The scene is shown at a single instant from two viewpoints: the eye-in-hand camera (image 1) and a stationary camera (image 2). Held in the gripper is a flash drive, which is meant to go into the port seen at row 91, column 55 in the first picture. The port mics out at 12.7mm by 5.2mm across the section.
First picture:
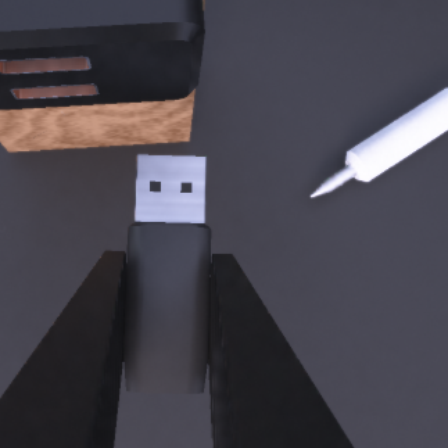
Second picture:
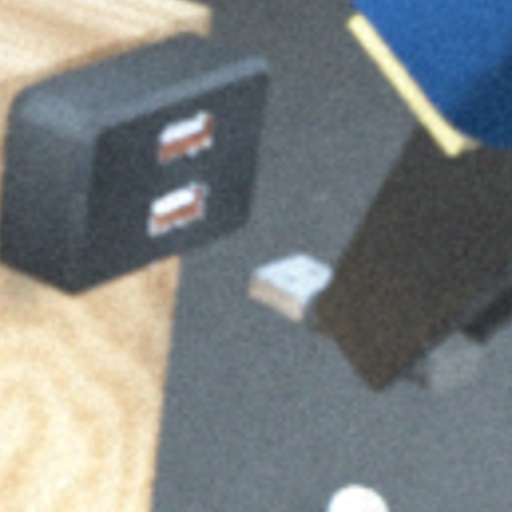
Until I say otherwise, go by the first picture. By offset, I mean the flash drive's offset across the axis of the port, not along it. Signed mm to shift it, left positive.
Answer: 18.8 mm
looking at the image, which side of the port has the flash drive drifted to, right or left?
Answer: right
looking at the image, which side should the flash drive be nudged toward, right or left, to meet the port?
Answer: left
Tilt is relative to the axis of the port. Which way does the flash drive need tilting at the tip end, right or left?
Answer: Left
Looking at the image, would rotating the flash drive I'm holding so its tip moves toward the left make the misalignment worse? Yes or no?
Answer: No
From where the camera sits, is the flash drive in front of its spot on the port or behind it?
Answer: behind
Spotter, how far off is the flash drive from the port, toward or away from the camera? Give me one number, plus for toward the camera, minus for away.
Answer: -13.3 mm
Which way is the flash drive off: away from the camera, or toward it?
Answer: away
